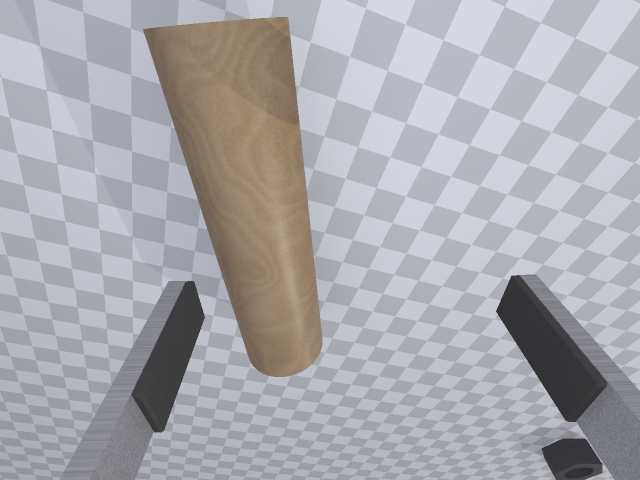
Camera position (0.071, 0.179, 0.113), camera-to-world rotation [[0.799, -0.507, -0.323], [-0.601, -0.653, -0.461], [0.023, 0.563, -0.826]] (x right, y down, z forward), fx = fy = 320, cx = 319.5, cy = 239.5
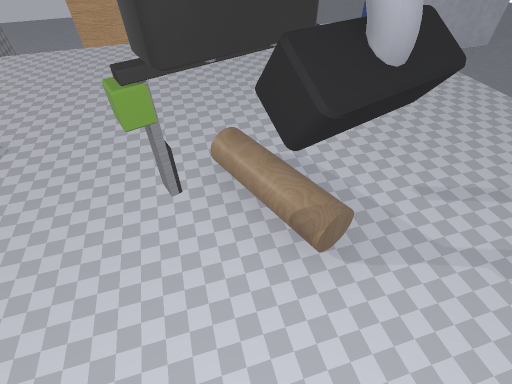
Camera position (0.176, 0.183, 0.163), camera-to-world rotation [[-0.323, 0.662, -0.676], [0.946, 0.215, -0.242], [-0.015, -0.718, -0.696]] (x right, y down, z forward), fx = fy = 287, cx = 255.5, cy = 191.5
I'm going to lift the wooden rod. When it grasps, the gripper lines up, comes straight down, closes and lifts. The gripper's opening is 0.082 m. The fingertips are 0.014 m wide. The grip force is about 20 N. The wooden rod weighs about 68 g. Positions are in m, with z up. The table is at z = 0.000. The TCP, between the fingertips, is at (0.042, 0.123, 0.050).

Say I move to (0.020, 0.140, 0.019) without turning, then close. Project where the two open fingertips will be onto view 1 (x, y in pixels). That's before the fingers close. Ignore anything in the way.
(144, 236) and (380, 233)

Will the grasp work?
Yes

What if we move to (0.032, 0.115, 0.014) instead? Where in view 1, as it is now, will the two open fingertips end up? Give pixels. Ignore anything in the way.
(226, 256) and (439, 253)

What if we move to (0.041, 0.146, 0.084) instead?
(16, 377) and (556, 365)
